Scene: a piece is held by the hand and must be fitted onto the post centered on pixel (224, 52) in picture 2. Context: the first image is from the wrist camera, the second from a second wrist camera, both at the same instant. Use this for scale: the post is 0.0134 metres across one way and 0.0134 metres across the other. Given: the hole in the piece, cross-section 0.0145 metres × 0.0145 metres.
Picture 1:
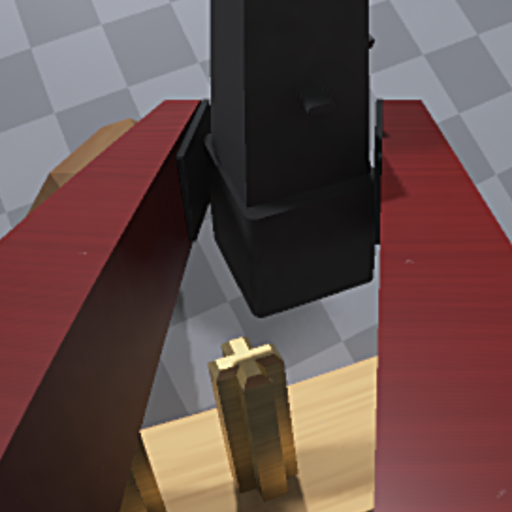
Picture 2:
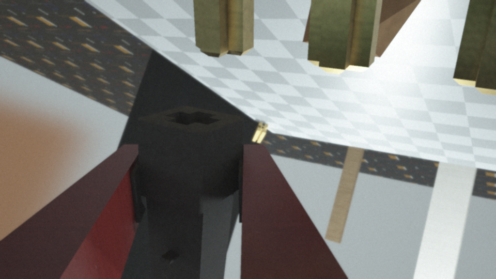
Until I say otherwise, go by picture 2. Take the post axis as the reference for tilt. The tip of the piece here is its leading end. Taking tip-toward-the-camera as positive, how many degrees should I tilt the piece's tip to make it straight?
8 degrees
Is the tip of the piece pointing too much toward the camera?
No
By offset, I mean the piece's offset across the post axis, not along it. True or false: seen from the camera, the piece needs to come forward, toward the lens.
True
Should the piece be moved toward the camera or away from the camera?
toward the camera
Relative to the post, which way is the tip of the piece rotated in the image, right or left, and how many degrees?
Right, 4 degrees
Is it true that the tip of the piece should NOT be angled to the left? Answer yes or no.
no
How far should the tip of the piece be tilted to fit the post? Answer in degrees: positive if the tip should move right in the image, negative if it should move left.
-4°
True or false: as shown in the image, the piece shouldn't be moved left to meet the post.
True
